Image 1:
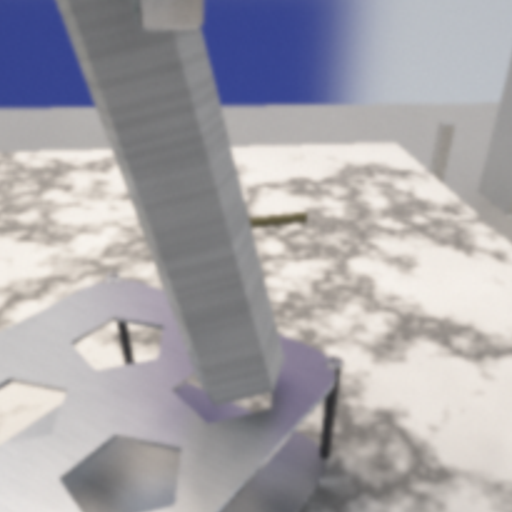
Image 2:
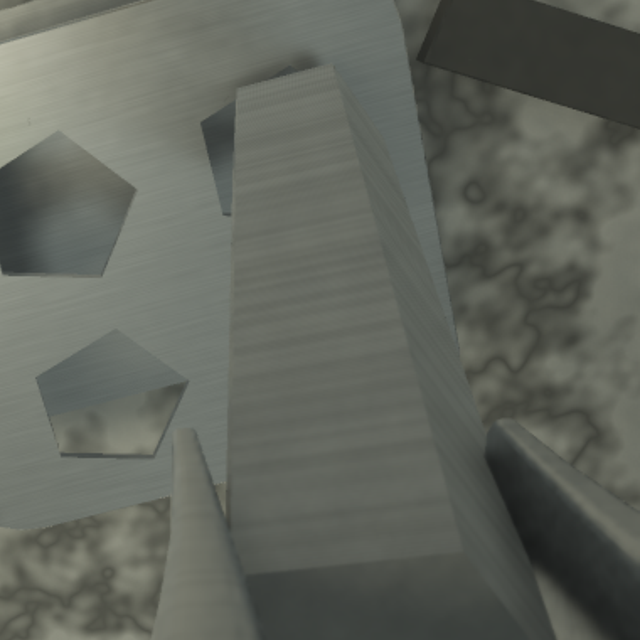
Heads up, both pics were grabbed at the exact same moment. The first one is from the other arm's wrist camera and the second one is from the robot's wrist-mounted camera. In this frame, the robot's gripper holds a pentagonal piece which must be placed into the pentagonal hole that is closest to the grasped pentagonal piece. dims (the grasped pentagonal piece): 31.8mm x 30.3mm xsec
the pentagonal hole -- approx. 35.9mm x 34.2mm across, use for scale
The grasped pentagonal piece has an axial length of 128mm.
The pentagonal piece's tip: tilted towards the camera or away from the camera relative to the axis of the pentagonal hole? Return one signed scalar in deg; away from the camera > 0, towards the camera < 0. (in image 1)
-5.4
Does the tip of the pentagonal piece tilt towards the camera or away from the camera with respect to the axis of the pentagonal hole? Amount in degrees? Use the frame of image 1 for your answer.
Towards, 5.4°
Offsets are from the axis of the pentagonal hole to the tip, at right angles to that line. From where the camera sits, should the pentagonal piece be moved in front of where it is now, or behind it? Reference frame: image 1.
in front
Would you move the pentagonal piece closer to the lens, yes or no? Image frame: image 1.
Yes
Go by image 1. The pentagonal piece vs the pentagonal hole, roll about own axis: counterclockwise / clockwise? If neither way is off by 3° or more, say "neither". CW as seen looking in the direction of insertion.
Clockwise
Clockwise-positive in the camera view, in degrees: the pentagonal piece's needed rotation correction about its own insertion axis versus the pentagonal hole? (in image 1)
-14.4°
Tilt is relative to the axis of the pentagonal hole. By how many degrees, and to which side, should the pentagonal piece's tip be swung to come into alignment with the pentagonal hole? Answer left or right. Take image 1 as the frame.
13.2 degrees, left
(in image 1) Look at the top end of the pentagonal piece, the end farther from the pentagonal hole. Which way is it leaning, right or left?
Left
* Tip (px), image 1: (241, 377)
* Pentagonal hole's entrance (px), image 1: (226, 388)
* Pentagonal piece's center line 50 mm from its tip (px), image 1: (198, 239)
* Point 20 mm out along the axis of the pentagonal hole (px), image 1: (223, 341)
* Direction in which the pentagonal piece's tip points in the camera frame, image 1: [0.21, 0.79, 0.57]
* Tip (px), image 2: (300, 134)
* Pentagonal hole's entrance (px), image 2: (280, 150)
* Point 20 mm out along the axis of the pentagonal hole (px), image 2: (307, 179)
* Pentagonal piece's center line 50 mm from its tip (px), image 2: (316, 251)
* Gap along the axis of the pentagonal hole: 4.3 mm
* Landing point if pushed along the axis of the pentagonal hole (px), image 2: (294, 129)
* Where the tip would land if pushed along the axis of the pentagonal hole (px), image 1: (242, 386)
